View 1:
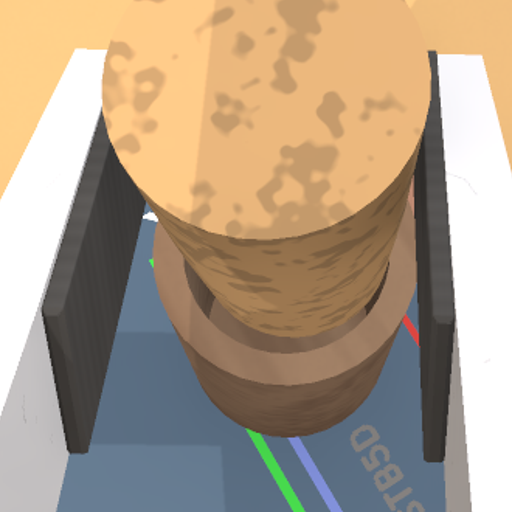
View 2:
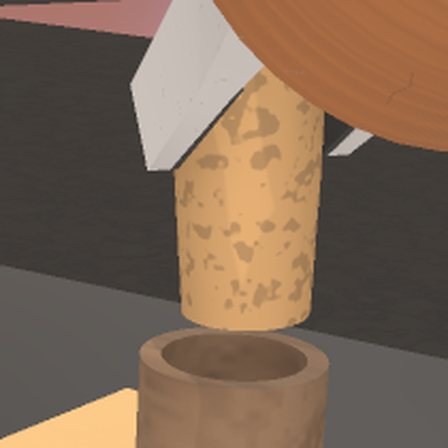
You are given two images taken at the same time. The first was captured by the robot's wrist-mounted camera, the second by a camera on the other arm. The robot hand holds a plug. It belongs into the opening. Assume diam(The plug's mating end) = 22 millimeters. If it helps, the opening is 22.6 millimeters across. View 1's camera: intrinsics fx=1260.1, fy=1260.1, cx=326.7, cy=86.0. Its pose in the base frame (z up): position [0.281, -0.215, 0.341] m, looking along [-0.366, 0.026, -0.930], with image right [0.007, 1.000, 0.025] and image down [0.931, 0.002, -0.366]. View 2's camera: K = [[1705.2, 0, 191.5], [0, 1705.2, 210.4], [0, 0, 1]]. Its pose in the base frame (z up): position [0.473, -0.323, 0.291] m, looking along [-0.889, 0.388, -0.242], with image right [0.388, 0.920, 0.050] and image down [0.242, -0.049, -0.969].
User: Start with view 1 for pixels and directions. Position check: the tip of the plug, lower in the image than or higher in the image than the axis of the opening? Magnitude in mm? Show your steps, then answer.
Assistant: Tip at (294, 242), opening at (286, 249)
Gap along the axis ≈ 7.7 mm
Pushed straight in, it lands at (294, 260)
Its miss has a component of 10.8 px toward the bottom of the picture
Scale that way ≈ 8.97 px/mm
Offset = 10.8 / 8.97 = 1.2 mm
Final answer: lower, 1.2 mm

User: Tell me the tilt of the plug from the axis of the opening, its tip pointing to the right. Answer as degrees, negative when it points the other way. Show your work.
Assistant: Tip at (294, 242)
30 mm back along its center line: (277, 147)
If it were straight, that would be at (295, 149)
The difference has a component of 17.2 px to the left
At about 12.31 px/mm, that's 17.2 / 12.31 = 1.4 mm
Its top leans asin(1.4 / 30) = 3° that way, so its tip points to the right
Final answer: 3

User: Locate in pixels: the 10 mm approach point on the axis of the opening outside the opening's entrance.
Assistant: (286, 225)

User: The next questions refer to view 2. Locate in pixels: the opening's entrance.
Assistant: (234, 356)

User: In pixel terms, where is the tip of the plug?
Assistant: (245, 310)

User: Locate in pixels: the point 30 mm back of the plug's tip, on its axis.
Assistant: (248, 117)

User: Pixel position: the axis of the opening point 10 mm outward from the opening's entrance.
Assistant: (238, 294)

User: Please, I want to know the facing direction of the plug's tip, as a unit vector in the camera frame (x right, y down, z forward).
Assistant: [0.00, 0.97, 0.25]

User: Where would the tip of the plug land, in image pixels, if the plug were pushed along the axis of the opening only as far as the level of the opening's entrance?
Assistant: (242, 358)
